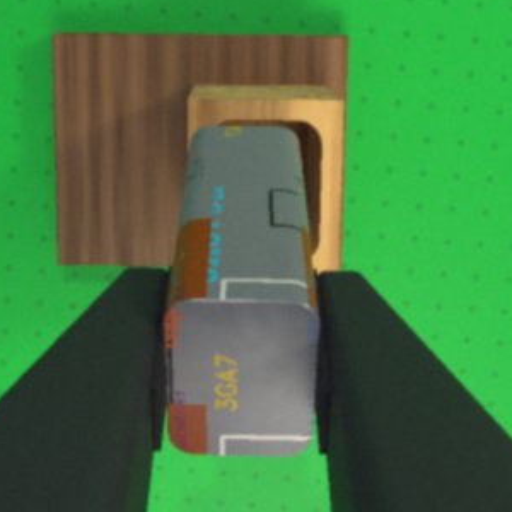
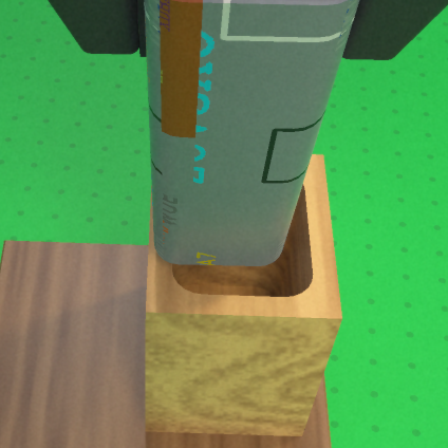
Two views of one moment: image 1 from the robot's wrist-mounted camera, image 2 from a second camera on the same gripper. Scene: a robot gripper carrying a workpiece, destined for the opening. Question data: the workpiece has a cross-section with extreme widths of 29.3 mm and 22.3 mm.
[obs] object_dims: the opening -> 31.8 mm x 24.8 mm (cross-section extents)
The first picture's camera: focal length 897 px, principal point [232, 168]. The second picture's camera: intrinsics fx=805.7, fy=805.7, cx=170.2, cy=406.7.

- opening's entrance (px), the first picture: [264, 192]
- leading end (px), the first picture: [243, 189]
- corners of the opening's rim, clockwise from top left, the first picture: [207, 119], [323, 120], [319, 263], [206, 262]
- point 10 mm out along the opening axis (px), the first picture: [266, 201]
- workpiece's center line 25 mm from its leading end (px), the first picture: [242, 253]
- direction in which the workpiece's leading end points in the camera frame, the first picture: [0.02, -0.45, 0.89]
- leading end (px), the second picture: [219, 189]
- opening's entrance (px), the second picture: [241, 227]
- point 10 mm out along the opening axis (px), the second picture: [247, 186]
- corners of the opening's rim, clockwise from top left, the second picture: [174, 164], [303, 169], [315, 298], [171, 293]
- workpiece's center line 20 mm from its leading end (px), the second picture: [226, 121]
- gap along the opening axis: 7 mm
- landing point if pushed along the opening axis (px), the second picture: [215, 219]
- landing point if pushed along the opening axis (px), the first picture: [243, 183]
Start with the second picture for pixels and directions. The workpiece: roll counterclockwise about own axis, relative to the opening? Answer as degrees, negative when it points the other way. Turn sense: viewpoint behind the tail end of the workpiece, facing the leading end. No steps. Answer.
0
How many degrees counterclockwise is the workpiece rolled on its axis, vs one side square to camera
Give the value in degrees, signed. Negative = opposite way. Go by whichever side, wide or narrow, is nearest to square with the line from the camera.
5
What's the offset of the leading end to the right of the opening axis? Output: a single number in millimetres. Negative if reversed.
-5
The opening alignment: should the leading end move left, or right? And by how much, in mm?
5 mm right
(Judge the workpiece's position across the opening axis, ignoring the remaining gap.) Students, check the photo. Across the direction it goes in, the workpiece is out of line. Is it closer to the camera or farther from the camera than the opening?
Farther
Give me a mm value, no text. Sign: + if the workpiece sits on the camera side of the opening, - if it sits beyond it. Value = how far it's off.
-1
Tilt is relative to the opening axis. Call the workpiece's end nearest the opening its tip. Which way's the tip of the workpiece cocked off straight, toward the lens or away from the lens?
Away
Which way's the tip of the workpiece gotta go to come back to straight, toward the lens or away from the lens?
Toward
